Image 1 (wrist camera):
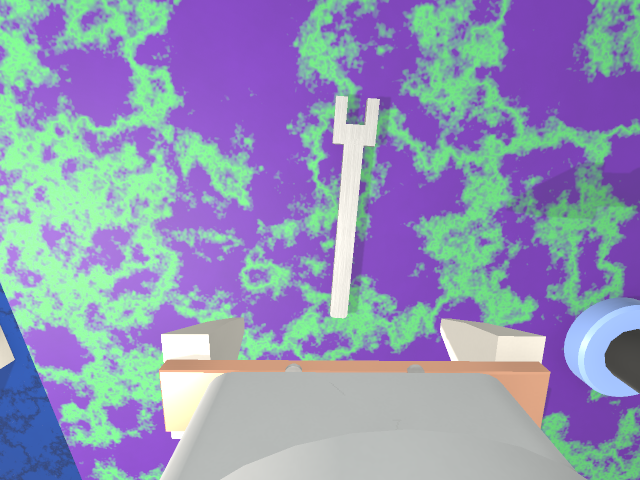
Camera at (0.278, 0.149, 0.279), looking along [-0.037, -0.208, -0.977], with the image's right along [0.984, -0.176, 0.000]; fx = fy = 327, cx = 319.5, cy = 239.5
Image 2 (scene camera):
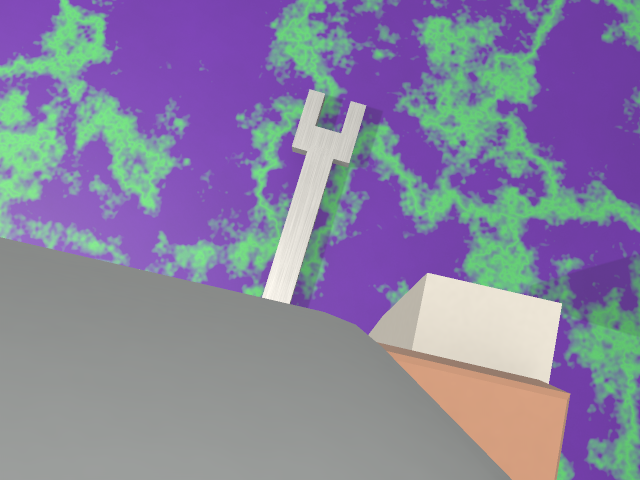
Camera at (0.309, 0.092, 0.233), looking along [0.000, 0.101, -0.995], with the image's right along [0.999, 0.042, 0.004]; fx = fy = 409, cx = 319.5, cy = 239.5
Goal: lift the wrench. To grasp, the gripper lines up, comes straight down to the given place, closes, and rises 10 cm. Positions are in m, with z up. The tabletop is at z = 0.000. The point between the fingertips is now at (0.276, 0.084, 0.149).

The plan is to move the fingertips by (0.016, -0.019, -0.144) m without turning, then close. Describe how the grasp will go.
It's held firmly, and lifts cleanly.

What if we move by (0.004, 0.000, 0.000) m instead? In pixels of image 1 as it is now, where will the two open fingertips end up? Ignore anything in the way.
(253, 322) and (450, 323)

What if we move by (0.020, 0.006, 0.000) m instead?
(286, 303) and (485, 304)

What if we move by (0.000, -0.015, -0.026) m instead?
(263, 327) and (425, 328)

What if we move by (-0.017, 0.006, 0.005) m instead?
(198, 321) and (402, 322)

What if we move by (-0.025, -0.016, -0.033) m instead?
(219, 330) and (375, 331)

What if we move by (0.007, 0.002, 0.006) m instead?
(257, 323) and (462, 324)

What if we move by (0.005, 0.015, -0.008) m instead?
(252, 281) and (442, 282)
